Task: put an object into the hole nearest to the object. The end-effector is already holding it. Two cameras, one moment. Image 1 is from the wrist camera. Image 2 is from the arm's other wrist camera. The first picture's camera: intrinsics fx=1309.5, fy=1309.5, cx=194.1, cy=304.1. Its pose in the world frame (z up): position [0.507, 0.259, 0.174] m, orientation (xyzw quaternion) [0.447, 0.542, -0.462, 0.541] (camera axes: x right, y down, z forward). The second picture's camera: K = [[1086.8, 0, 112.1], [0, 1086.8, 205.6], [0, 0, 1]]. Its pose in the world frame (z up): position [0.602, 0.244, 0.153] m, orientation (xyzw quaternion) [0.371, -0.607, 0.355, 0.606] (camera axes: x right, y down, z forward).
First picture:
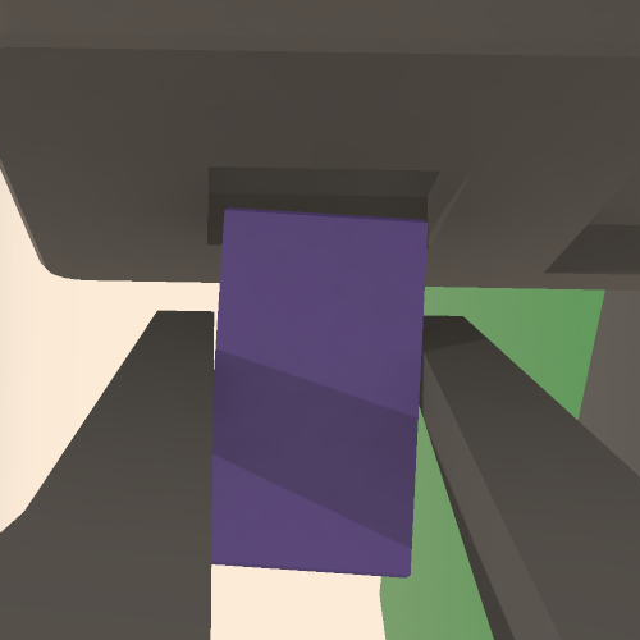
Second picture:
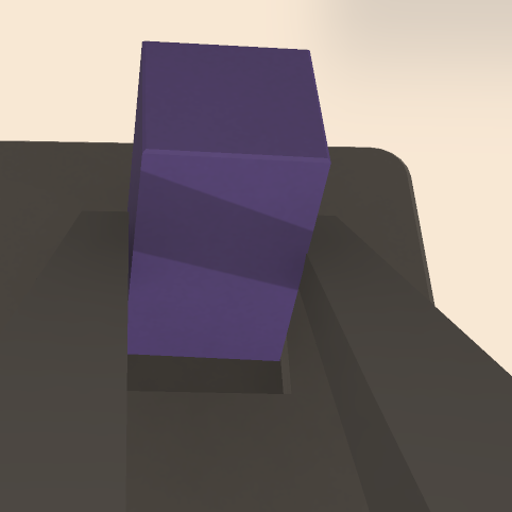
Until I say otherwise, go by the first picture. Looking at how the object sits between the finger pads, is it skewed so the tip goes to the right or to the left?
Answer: right
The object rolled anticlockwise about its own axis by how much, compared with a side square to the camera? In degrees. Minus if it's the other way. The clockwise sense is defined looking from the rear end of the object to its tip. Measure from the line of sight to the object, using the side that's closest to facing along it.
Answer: -4
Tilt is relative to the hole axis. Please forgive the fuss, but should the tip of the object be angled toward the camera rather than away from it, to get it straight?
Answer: No
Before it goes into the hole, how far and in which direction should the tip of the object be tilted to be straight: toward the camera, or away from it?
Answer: 8° away from the camera
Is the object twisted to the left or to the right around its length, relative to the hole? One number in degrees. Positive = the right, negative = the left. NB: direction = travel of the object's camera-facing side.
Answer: 0
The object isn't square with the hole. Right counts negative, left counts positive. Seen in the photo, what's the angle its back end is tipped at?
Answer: 3°
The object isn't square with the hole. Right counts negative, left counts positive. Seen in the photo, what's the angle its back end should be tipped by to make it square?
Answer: -3°
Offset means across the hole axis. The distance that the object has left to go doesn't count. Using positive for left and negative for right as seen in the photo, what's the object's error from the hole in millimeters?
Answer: +1.0 mm
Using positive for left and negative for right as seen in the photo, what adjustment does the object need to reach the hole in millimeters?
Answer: -1.0 mm
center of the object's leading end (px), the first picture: (318, 229)
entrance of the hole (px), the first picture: (327, 211)
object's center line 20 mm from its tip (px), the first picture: (307, 421)
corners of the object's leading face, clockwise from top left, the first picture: (224, 206), (428, 219), (399, 249), (223, 238)
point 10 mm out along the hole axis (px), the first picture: (328, 303)
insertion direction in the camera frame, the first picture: [0.02, -0.97, 0.25]
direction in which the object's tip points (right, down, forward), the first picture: [0.07, -0.99, 0.10]
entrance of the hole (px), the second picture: (189, 307)
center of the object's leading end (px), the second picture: (198, 299)
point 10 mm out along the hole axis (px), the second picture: (194, 265)
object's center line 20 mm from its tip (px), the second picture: (216, 190)
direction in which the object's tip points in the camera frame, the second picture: [-0.05, 0.71, 0.70]
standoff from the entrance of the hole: 2.0 mm
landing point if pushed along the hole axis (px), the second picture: (197, 307)
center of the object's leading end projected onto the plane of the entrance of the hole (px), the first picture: (318, 211)
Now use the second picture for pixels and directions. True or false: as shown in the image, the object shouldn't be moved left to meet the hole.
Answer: False
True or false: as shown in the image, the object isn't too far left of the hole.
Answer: True
